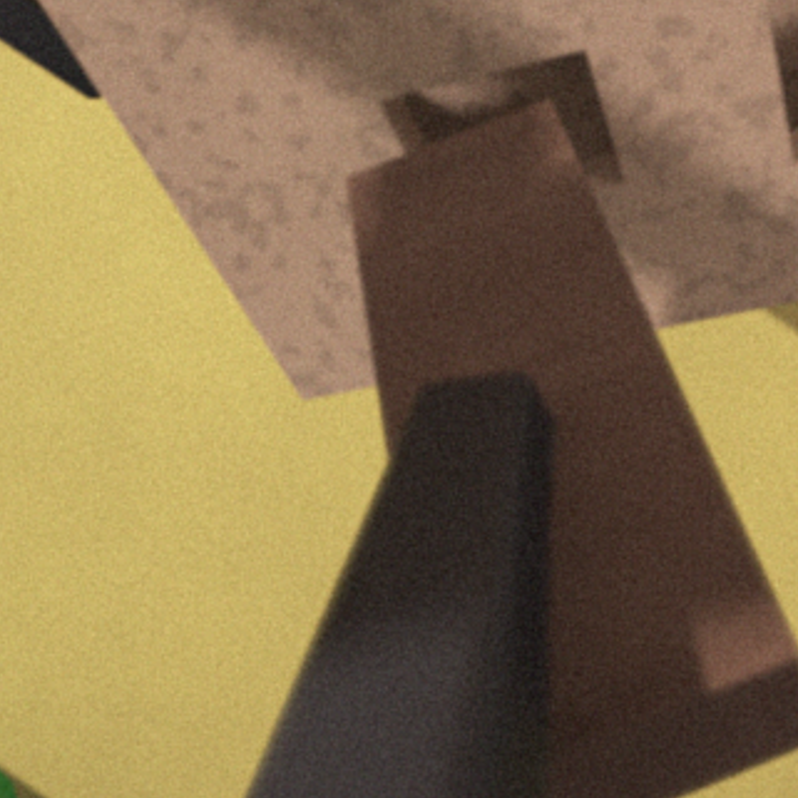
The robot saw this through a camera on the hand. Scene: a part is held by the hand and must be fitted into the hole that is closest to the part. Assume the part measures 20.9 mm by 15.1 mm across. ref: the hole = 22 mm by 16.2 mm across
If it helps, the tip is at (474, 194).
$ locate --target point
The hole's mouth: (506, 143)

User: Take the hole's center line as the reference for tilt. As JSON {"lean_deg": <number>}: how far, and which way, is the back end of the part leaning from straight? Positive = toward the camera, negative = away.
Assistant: {"lean_deg": -2}

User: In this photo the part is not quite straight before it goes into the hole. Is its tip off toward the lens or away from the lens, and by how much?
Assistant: Toward the lens, 2°

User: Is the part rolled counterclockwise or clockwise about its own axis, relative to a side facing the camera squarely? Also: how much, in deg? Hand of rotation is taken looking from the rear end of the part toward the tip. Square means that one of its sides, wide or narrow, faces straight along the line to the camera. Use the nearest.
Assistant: Counterclockwise, 6°

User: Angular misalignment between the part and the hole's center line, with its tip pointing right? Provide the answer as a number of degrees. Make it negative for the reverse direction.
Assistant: -17

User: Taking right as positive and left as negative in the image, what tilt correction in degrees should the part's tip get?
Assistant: 17°

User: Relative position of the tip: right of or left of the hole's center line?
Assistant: Left

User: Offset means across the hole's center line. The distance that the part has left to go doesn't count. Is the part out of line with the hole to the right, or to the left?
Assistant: left

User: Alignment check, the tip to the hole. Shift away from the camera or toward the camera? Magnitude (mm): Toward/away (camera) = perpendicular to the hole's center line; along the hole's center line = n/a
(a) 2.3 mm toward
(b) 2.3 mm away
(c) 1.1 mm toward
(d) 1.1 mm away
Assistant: a

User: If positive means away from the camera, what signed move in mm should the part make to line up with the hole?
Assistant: -2.3 mm

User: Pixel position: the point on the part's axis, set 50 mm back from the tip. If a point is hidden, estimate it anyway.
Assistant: (617, 660)

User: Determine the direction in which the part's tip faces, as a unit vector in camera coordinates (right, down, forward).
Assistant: [-0.28, -0.66, 0.69]

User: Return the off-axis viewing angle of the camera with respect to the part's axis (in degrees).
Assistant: 38°

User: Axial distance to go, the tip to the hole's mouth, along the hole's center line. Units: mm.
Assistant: 7.2 mm

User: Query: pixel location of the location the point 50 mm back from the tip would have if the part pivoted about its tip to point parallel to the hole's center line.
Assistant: (380, 653)

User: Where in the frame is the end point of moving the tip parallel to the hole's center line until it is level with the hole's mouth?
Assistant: (482, 158)
